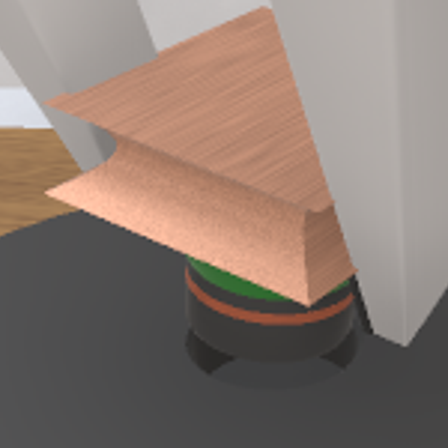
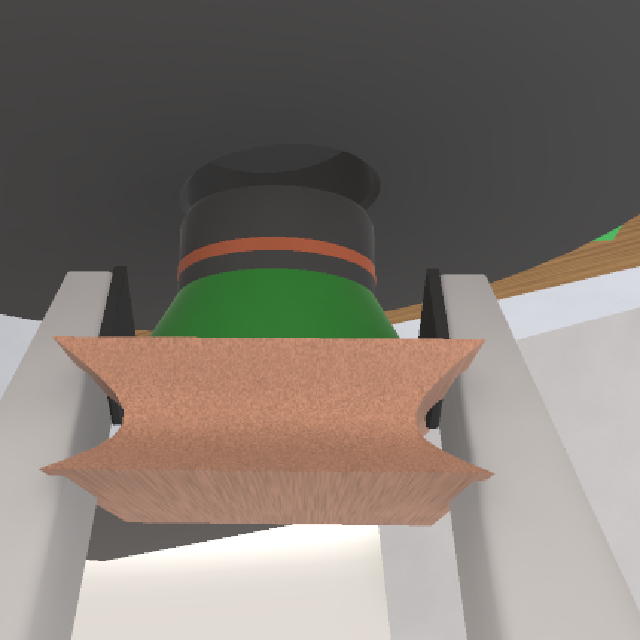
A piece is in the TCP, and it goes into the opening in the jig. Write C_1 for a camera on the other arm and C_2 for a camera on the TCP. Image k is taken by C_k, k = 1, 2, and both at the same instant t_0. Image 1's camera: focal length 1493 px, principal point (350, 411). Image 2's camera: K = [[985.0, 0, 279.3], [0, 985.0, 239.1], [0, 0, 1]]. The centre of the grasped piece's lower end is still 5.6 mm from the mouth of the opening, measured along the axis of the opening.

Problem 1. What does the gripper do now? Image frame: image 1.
Tilt the piece's tail end 6 deg to the left, pivoting on its leading end. Move the piece 1 mm to the right and 2 mm further from the camera. Then push it straight in.
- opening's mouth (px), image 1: (275, 338)
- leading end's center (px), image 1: (268, 318)
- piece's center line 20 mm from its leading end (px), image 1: (277, 208)
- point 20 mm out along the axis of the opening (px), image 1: (270, 232)
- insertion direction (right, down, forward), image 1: [0.00, 0.81, 0.58]
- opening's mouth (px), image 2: (280, 196)
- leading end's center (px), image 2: (277, 223)
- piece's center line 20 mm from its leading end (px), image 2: (275, 360)
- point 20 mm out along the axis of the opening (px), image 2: (290, 324)
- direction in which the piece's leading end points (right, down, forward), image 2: [0.01, -0.93, 0.37]
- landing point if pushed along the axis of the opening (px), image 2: (274, 188)
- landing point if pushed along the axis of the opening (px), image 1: (269, 347)
